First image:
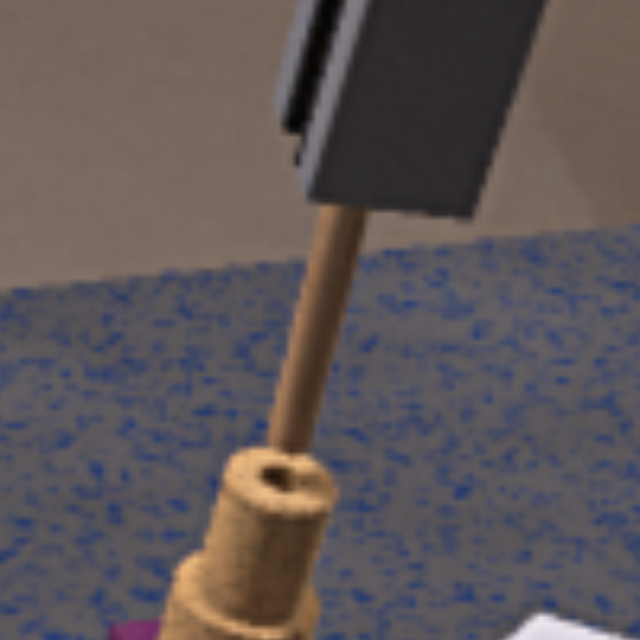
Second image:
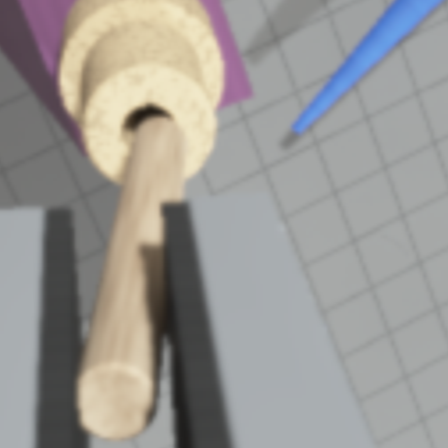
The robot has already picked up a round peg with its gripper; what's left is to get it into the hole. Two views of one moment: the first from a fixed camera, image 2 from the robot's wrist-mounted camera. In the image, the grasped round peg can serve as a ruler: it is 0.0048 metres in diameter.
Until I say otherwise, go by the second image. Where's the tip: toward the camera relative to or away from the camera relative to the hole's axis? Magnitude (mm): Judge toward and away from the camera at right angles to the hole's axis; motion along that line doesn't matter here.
0 mm
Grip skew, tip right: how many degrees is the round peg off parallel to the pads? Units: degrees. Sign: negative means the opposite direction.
6
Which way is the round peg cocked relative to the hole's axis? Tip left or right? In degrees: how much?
Right, 5°
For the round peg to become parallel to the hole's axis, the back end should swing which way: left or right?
Right
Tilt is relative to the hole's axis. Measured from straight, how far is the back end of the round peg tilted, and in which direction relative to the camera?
5°, toward the camera
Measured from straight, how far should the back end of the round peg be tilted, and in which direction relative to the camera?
5°, away from the camera
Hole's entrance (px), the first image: (282, 478)
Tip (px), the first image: (288, 442)
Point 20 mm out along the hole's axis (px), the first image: (331, 316)
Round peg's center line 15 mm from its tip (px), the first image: (316, 329)
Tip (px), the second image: (160, 143)
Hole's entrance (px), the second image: (149, 130)
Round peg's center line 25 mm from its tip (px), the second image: (142, 244)
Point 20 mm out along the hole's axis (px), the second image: (161, 220)
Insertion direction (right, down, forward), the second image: [-0.11, -0.39, 0.91]
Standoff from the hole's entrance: 4 mm
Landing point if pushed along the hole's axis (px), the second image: (158, 127)
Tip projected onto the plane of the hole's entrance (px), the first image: (279, 473)
